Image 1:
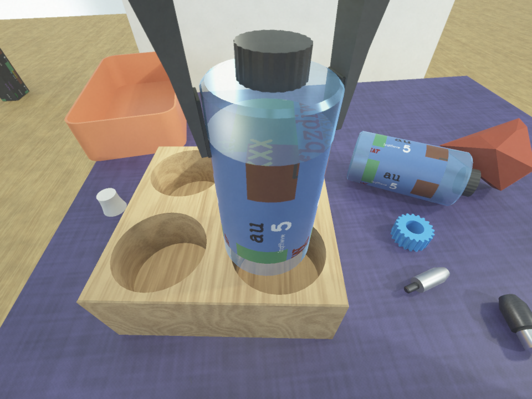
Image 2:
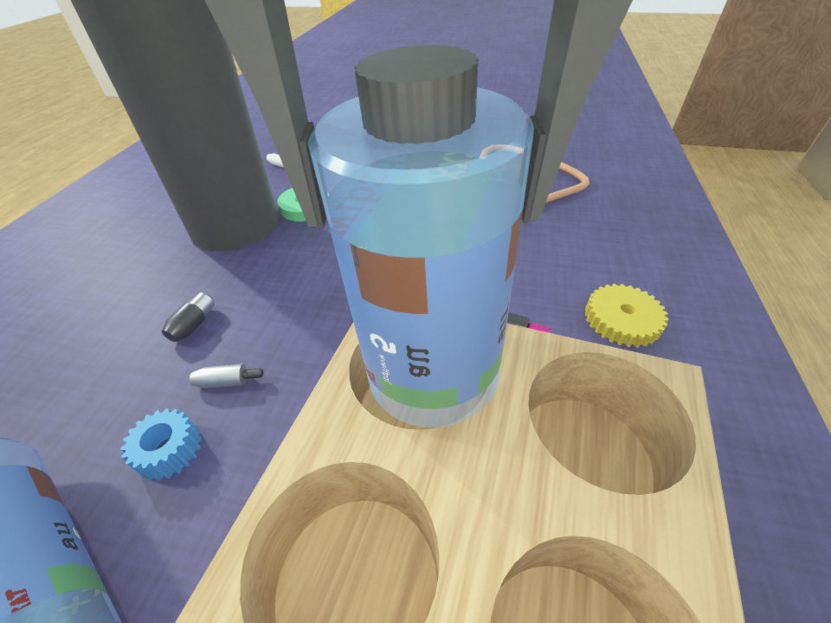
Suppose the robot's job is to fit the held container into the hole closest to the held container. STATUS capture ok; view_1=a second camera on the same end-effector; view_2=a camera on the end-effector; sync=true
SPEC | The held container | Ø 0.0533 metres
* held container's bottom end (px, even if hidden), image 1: (266, 239)
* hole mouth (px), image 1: (278, 248)
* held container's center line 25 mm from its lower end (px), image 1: (267, 213)
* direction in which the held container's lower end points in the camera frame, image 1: [-0.02, 0.70, 0.72]
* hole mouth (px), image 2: (419, 364)
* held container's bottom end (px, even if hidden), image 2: (433, 371)
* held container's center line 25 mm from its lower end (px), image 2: (431, 331)
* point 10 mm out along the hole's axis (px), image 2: (419, 350)
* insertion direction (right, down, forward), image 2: [0.02, 0.69, 0.72]
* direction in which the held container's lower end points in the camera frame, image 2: [0.06, 0.69, 0.72]
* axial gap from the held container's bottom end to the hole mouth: 4.4 mm
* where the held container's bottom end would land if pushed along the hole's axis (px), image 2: (433, 377)
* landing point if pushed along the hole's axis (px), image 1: (266, 243)
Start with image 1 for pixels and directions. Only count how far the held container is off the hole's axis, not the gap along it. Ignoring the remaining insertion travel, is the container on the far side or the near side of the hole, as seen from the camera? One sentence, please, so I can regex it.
It is on the far side.
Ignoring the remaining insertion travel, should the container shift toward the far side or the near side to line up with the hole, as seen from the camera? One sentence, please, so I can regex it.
It should shift toward the near side.
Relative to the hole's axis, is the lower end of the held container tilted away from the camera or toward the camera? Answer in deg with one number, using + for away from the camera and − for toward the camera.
0
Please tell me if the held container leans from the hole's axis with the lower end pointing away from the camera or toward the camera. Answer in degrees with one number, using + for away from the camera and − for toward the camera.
0
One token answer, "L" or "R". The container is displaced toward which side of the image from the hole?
L
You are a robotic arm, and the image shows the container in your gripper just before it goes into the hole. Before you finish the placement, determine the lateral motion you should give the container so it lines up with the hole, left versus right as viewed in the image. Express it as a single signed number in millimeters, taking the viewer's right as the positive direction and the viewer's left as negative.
+7.4 mm
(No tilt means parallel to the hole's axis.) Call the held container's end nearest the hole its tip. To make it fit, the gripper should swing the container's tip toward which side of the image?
Right
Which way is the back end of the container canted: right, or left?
It's canted right.
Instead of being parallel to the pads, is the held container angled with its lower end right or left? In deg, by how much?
2 deg left
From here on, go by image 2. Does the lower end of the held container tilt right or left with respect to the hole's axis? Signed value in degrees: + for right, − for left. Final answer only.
2
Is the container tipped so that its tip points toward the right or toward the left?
Its tip points toward the right.
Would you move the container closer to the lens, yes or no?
No
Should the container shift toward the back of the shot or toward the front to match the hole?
Toward the back
